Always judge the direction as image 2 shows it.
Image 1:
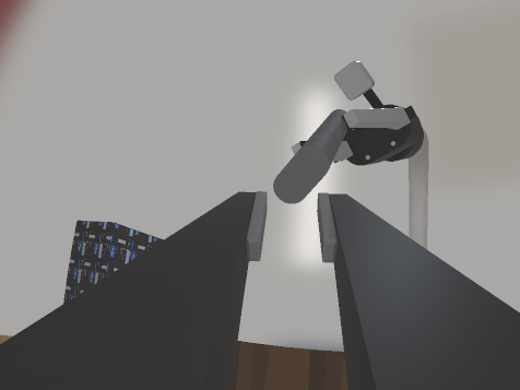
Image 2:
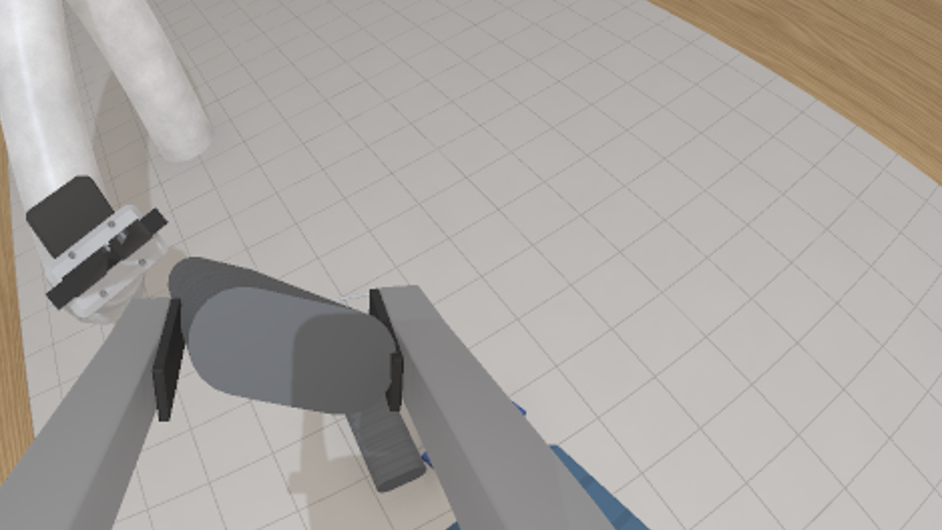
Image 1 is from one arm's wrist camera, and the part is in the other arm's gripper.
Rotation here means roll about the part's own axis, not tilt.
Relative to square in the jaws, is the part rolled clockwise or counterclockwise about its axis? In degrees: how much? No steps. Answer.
16.4° clockwise
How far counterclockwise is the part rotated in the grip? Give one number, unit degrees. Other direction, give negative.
-16.4
